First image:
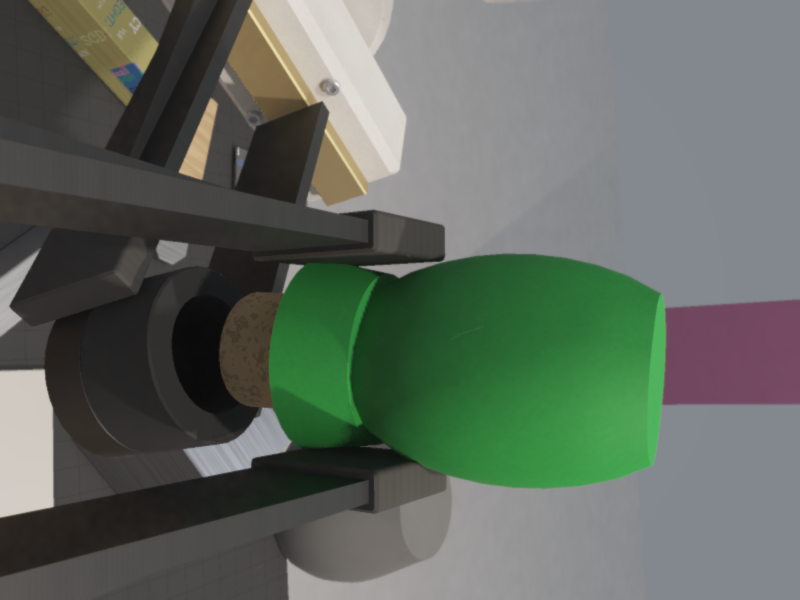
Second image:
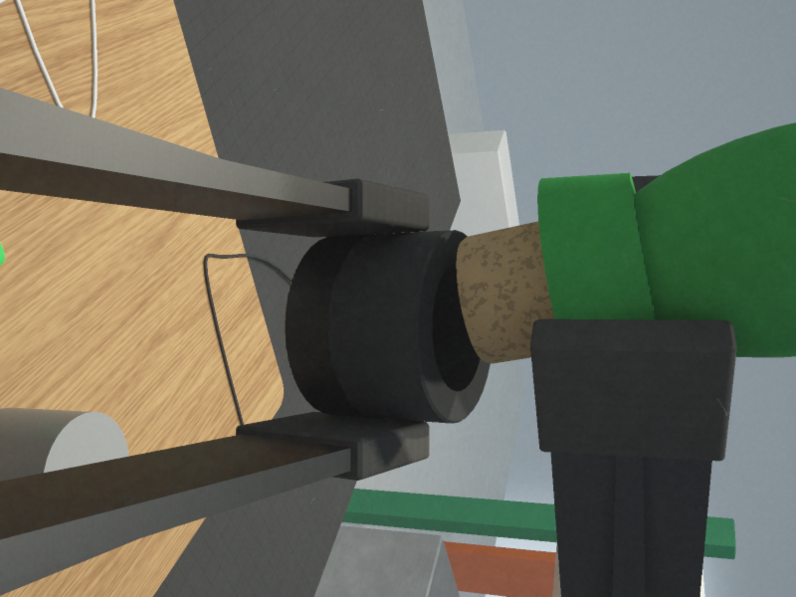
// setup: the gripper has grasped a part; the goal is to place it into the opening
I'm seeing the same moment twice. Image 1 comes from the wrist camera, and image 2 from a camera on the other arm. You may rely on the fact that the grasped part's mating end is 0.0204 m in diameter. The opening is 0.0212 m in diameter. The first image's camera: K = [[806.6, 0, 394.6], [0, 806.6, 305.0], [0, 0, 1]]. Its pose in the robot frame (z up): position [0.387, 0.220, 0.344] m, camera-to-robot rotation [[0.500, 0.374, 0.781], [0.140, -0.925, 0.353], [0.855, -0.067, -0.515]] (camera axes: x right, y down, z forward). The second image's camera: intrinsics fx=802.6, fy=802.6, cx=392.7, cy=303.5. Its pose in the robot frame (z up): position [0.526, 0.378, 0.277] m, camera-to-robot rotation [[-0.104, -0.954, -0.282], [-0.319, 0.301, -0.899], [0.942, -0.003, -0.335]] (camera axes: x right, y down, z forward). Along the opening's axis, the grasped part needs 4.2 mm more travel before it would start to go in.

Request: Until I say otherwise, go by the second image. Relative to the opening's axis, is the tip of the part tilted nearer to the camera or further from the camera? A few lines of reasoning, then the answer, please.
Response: If it were straight, the part would be seen about 68° from end-on
It's seen about 76° from end-on
Its rear end leans 76 - 68 = 8° further from the camera, so its tip points nearer to the camera
Answer: Nearer
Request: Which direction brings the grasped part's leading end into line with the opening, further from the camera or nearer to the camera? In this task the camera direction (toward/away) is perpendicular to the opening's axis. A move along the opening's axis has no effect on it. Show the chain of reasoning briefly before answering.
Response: The second image: tip at (475, 300), opening at (459, 326)
The first image: tip at (251, 348), opening at (213, 353)
Let g be the gap along the axis, d the offset away from the second image's camera, and s the offset downward in the second image
s ≈ -4.1 mm
In the second image it looks 2.5 mm out along the axis: 0.92 g + 0.4 d + 0.01 s = 2.5
In the first image it looks 6.7 mm out along the axis: 0.79 g - 0.44 d - 0.44 s = 6.7
Solving: g = 4.3 mm, d = -3.5 mm
Answer: Further
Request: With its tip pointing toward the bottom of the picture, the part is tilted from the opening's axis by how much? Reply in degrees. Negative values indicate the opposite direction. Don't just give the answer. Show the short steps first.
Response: Tip at (475, 300)
30 mm back along its center line: (674, 263)
If it were straight, that would be at (675, 299)
The difference has a component of 37.3 px toward the top of the picture
At about 7.04 px/mm, that's 37.3 / 7.04 = 5.3 mm
Its rear end leans asin(5.3 / 30) = 10° that way, so its tip points toward the bottom of the picture
Answer: 10
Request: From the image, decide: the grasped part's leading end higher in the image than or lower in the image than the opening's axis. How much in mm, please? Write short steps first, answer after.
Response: Tip at (475, 300), opening at (459, 326)
Gap along the axis ≈ 4.2 mm
Pushed straight in, it lands at (451, 300)
Its miss has a component of 25.6 px toward the top of the picture
Scale that way ≈ 6.19 px/mm
Offset = 25.6 / 6.19 = 4.1 mm
Answer: 4.1 mm higher
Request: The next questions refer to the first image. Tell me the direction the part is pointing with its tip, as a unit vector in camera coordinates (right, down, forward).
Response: [-0.92, -0.04, 0.39]
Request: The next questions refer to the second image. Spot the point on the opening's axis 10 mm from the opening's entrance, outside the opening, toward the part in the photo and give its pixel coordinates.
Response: (518, 327)
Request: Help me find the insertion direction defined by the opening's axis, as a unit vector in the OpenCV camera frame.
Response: [-0.88, 0.00, 0.47]
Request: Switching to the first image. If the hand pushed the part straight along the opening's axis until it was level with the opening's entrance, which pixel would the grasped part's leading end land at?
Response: (232, 352)
